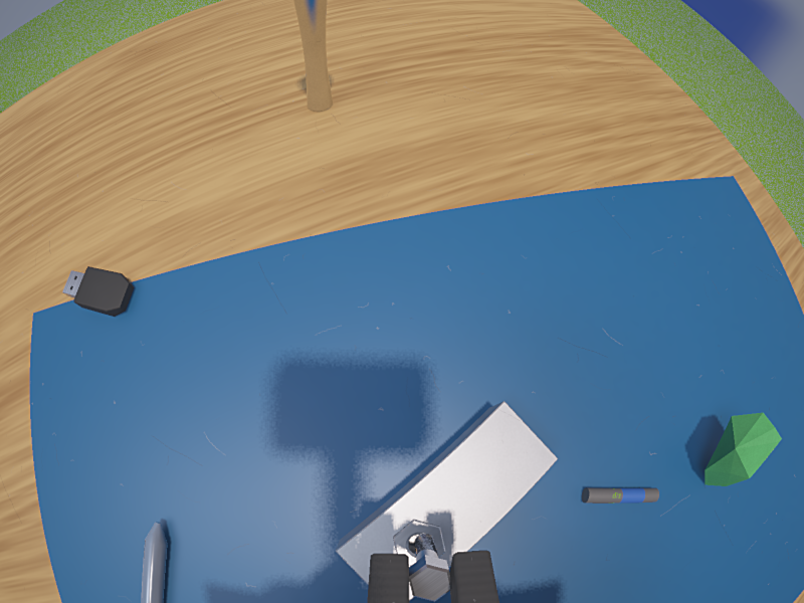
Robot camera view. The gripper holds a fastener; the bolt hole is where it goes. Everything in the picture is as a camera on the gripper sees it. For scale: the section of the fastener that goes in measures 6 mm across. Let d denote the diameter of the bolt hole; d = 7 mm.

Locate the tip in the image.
[424, 541]
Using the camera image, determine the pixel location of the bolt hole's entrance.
[419, 545]
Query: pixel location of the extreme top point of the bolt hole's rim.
[419, 534]
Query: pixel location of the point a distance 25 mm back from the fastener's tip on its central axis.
[430, 580]
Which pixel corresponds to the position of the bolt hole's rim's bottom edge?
[419, 555]
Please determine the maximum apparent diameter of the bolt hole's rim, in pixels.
22 px
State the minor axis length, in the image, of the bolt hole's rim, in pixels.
20 px
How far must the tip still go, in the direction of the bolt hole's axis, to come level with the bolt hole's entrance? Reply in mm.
Hard to tell from nearly end-on: about 7 to 21 mm. A look from the side would help.
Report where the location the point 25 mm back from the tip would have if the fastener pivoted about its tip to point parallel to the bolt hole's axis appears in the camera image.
[438, 562]
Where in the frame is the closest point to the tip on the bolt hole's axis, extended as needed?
[423, 551]
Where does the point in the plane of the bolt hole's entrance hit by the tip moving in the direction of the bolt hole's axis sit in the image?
[420, 535]
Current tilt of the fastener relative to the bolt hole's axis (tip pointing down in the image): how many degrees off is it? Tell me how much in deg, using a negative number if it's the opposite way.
-11
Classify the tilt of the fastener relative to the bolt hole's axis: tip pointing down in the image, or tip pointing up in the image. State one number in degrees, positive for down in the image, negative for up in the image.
-11
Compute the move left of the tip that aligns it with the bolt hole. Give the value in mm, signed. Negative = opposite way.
+0.3
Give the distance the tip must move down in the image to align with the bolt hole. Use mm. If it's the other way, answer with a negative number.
+3.2
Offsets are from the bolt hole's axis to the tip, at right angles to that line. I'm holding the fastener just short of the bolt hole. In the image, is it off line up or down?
up
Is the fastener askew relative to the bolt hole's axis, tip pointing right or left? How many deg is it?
Right, 4°
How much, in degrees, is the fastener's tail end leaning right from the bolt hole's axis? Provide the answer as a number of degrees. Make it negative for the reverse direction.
-4
